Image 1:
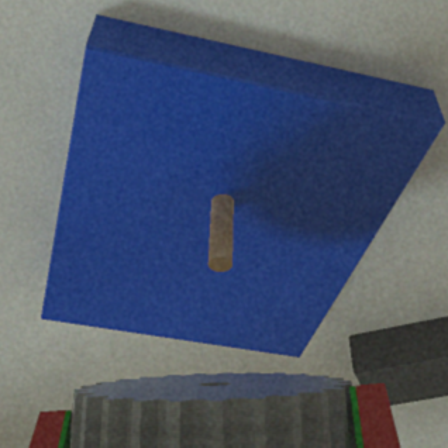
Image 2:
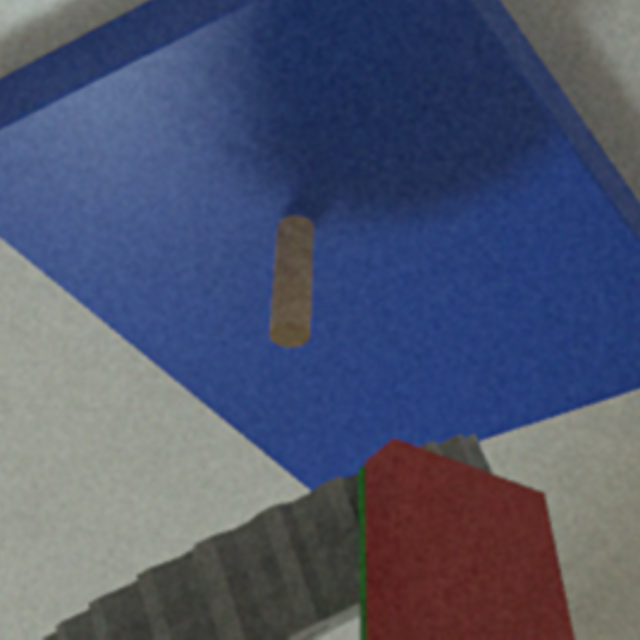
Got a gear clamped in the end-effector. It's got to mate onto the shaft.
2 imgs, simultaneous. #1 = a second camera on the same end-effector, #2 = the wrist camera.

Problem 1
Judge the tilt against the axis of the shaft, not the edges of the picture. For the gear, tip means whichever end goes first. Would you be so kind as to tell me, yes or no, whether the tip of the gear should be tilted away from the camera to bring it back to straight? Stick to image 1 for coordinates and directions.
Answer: Yes
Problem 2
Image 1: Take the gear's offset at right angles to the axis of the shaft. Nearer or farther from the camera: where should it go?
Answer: farther
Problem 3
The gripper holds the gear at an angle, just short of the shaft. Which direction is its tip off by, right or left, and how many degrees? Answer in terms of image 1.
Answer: Left, 3 degrees
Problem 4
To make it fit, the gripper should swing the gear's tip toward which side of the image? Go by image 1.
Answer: Right
